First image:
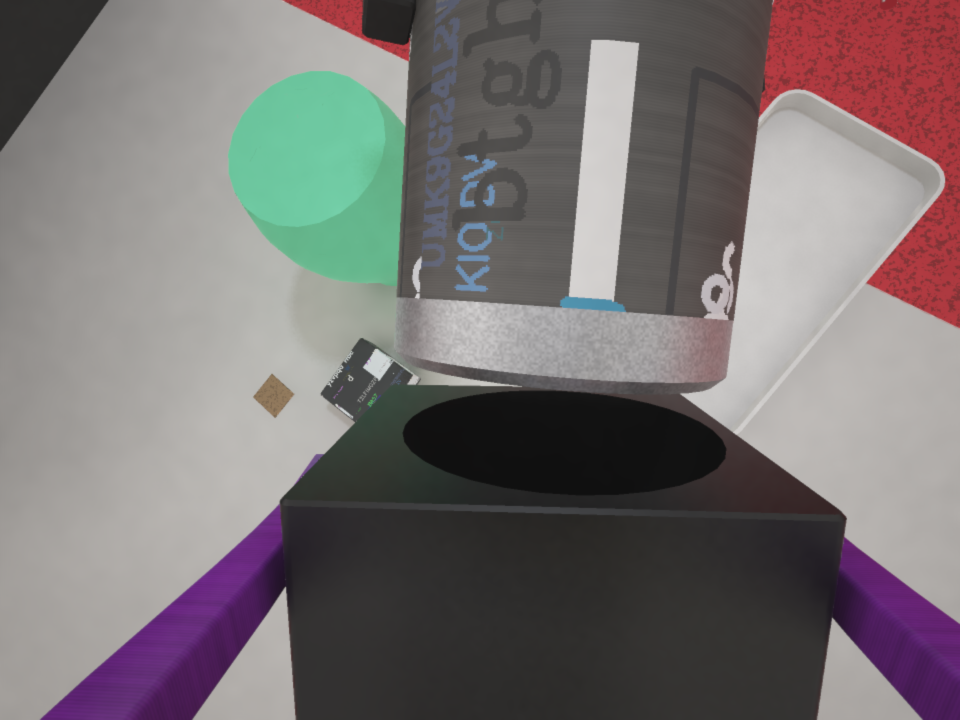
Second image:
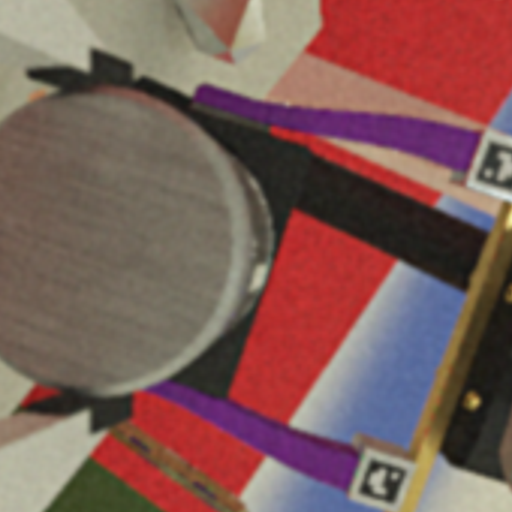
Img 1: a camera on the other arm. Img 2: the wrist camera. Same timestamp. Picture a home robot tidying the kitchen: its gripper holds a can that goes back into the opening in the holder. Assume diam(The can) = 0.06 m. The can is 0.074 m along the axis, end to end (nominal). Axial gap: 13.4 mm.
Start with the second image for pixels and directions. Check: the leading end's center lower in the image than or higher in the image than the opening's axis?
lower
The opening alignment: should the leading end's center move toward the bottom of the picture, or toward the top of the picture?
up
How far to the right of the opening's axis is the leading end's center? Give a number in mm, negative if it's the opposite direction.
3.9
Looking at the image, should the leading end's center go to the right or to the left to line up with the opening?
left
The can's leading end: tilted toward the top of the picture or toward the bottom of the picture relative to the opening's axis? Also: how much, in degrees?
5° down
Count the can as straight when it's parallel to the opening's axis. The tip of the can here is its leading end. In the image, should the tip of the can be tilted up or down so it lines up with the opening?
up
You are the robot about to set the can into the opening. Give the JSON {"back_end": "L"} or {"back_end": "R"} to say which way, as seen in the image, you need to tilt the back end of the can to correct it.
{"back_end": "R"}
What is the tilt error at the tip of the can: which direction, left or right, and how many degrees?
Right, 3°
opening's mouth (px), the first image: [557, 427]
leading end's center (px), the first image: [552, 367]
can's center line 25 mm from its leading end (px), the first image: [563, 234]
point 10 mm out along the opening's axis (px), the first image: [558, 379]
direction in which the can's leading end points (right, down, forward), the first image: [-0.07, 0.99, 0.10]
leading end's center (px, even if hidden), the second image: [164, 240]
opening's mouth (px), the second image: [157, 225]
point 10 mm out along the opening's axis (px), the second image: [152, 228]
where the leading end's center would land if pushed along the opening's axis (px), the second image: [170, 237]
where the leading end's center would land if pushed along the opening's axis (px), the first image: [550, 434]
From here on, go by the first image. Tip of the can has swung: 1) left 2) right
1
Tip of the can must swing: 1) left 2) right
2
